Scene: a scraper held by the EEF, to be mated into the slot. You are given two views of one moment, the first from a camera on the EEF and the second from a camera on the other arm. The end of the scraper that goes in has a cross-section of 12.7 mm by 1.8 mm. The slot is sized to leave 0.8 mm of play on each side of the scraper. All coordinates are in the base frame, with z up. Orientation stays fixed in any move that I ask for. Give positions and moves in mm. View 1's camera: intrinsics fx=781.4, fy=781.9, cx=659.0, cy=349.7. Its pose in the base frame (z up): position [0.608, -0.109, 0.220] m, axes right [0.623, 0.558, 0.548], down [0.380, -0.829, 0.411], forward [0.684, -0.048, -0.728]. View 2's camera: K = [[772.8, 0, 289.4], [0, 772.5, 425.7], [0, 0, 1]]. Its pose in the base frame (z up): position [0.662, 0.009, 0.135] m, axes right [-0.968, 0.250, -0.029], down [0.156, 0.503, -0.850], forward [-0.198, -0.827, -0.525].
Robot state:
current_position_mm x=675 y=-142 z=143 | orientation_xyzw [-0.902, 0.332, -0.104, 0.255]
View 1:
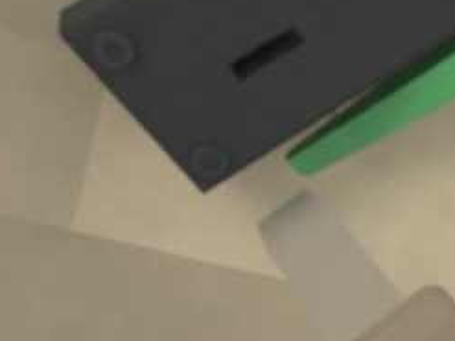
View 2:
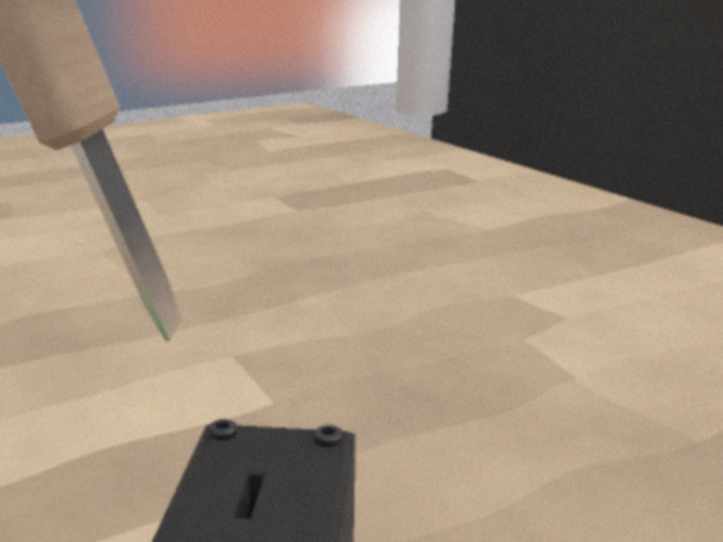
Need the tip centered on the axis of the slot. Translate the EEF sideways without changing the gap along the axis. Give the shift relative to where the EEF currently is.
x=-9 y=21 z=0
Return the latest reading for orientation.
[-0.902, 0.332, -0.104, 0.255]
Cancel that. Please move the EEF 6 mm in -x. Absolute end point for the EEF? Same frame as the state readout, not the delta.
x=669 y=-142 z=143
